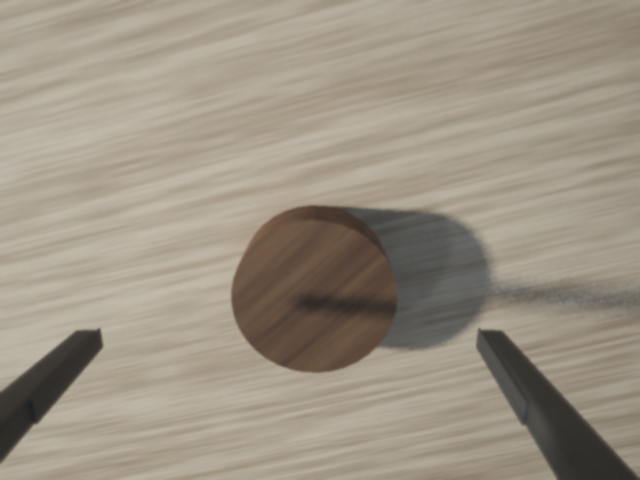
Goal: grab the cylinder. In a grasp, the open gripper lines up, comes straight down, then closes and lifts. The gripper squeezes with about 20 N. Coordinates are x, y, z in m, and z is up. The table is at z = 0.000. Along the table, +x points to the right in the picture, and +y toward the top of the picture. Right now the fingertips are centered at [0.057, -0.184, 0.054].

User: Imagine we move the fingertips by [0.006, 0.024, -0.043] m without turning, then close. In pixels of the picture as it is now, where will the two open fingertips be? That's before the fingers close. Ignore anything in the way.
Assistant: [163, 215] and [462, 214]

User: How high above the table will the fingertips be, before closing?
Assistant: 0.011 m

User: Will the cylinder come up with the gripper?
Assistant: No.
